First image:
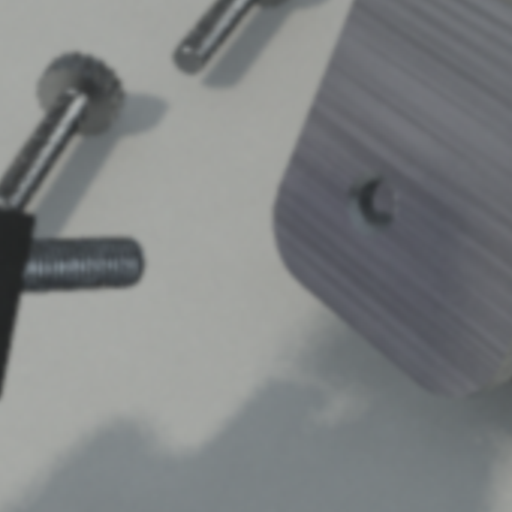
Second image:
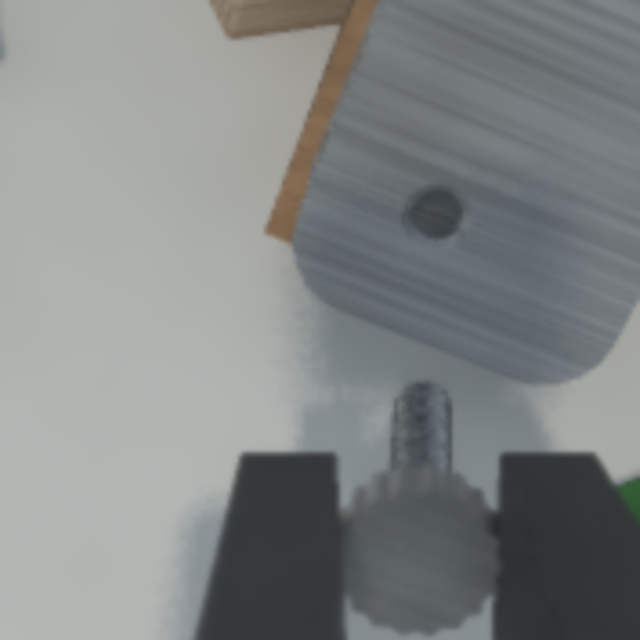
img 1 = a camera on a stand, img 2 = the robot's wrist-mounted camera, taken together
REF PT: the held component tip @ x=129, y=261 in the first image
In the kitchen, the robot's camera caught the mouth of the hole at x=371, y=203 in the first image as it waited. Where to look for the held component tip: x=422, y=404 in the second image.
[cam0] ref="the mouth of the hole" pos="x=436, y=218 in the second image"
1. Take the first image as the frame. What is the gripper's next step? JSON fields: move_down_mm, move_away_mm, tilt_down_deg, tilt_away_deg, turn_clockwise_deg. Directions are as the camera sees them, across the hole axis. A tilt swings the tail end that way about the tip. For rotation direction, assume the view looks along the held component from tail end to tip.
{"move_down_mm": -6.0, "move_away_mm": -1.7, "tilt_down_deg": 0, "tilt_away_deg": 1, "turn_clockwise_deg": 0}
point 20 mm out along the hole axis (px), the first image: x=264, y=205
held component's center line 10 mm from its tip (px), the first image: x=61, y=264
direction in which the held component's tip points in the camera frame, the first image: [0.69, 0.08, 0.72]
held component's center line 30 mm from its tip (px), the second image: x=417, y=551
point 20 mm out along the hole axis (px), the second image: x=433, y=276
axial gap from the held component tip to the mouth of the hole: 41 mm
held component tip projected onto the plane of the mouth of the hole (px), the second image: x=430, y=265
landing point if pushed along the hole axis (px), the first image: x=363, y=249
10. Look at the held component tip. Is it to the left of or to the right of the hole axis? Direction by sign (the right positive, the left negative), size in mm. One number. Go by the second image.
0
